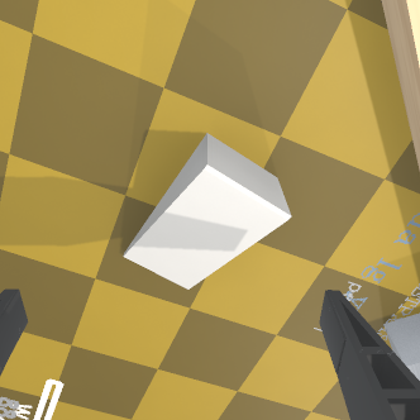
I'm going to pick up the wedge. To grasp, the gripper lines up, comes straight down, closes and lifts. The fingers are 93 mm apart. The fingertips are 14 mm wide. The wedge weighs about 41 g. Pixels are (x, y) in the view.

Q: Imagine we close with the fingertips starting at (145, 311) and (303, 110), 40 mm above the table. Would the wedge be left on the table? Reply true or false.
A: true
